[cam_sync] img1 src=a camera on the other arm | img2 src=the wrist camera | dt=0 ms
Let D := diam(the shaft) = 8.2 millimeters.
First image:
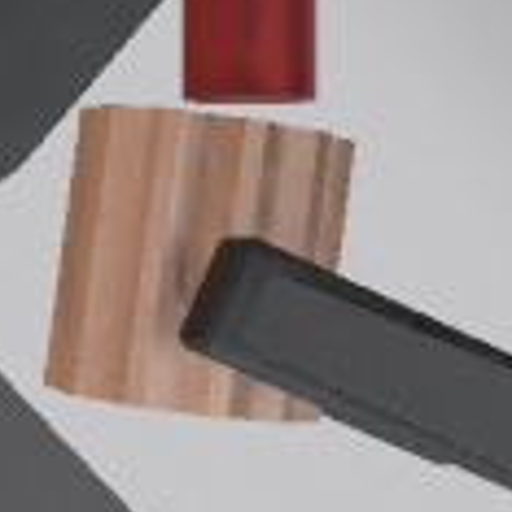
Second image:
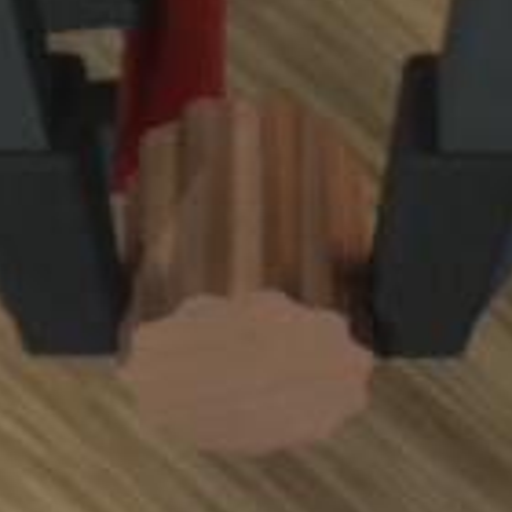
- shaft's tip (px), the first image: (249, 100)

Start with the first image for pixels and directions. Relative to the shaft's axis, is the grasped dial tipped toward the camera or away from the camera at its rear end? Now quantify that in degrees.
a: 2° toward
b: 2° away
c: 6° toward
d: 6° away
a

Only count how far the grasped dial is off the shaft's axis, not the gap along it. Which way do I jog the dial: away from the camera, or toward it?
toward

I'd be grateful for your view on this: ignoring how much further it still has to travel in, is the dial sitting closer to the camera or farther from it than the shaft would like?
farther
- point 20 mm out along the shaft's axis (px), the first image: (248, 429)
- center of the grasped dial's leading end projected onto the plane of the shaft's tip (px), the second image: (245, 178)
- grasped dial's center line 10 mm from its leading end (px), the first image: (197, 281)
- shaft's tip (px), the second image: (168, 171)

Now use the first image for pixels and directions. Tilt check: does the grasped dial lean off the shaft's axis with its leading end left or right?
right
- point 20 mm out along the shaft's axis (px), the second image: (162, 357)
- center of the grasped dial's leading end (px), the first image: (218, 125)
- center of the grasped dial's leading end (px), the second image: (245, 188)
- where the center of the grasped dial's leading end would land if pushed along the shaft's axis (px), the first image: (218, 105)
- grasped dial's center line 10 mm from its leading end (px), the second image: (246, 291)

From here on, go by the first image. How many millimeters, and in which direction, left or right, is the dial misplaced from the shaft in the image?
1.9 mm, left

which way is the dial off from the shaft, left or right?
left
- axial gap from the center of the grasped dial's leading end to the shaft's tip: 1.3 mm
